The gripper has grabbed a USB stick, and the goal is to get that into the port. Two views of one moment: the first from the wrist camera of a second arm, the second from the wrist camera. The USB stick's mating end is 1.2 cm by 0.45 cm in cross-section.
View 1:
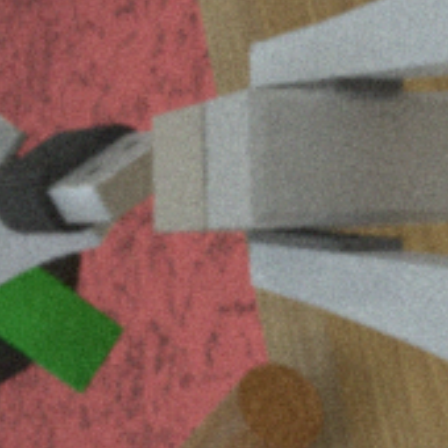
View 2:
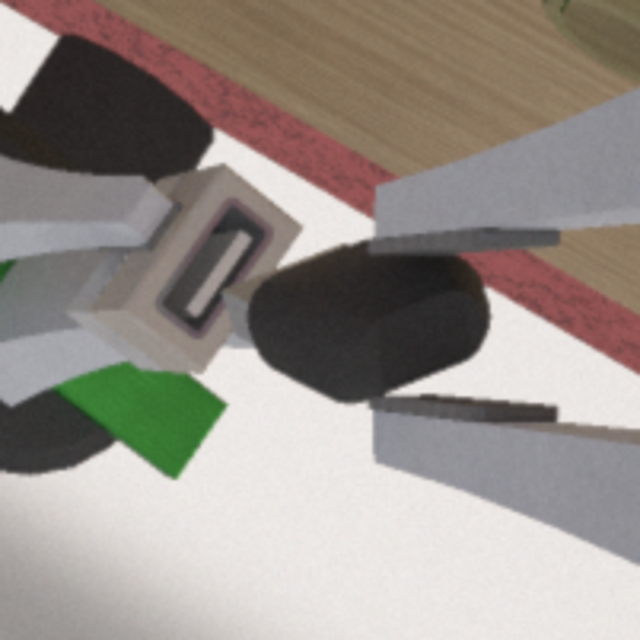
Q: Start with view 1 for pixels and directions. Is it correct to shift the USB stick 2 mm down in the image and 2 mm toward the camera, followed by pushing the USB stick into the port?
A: Not yet. That move goes the wrong way. Swing the USB stick's back end 2.7 deg down in the image and 7.4 deg away from the camera, pivoting on its tip. Twist it 32.5 deg counterclockwise, as seen from its back end. Move the USB stick 2 mm down in the image and 2 mm away from the camera. Then guide it straight in.

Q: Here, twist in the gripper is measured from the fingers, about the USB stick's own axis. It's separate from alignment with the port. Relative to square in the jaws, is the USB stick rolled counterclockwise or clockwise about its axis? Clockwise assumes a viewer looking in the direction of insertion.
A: counterclockwise

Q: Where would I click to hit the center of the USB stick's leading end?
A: [146, 174]

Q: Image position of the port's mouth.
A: [244, 174]

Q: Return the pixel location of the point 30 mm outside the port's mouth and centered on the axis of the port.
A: [141, 191]

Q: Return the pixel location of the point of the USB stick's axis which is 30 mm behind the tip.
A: [36, 182]

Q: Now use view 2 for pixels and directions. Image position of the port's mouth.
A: [214, 268]

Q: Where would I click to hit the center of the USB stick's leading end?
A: [290, 289]

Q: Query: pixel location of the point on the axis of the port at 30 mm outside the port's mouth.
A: [325, 257]

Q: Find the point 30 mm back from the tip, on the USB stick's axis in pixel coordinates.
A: [409, 333]

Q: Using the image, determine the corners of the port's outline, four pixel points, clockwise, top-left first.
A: [231, 203], [268, 232], [198, 333], [160, 304]

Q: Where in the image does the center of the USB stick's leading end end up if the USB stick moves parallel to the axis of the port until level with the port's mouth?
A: [213, 293]

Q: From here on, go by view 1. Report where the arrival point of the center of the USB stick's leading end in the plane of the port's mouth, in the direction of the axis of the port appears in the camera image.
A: [222, 159]
